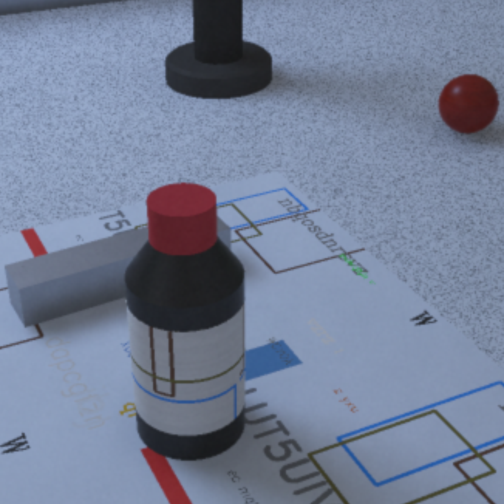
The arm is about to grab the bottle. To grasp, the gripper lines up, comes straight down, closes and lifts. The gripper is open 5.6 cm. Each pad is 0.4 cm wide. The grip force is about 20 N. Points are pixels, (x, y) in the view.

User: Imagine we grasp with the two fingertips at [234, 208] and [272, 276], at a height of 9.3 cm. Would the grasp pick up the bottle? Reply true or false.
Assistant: false
